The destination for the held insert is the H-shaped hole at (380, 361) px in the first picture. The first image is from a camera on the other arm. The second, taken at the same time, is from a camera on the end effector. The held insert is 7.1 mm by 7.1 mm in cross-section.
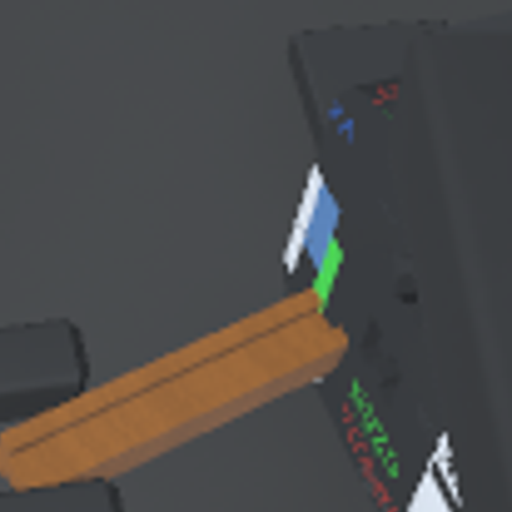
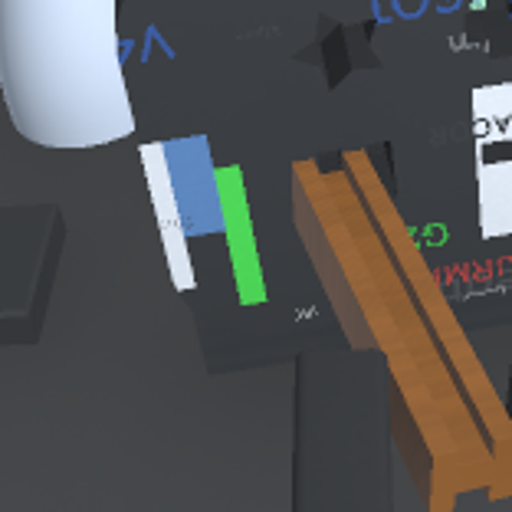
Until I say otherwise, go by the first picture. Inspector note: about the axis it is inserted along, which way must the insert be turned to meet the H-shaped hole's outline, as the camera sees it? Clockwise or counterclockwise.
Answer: counterclockwise
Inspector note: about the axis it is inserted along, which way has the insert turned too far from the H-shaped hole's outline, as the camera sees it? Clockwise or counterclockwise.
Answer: clockwise
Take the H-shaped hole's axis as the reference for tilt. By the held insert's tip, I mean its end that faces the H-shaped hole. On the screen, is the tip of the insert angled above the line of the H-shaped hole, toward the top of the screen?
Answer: Yes
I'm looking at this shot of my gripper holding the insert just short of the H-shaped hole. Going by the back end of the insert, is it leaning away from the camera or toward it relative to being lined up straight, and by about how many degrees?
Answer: Toward the camera, 4°
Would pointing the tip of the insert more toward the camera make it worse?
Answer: No
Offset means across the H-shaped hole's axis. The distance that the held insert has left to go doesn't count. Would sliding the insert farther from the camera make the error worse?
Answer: No
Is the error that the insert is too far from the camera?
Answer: No
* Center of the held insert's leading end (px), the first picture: [323, 328]
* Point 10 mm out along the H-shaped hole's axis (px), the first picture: [297, 384]
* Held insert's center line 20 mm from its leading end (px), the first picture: [168, 402]
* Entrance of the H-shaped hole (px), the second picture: [357, 175]
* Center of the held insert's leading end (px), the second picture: [328, 185]
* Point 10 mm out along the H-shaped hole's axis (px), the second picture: [371, 239]
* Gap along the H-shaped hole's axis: 6.3 mm
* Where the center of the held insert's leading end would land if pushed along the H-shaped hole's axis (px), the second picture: [320, 147]
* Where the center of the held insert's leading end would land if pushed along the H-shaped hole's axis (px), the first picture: [375, 314]
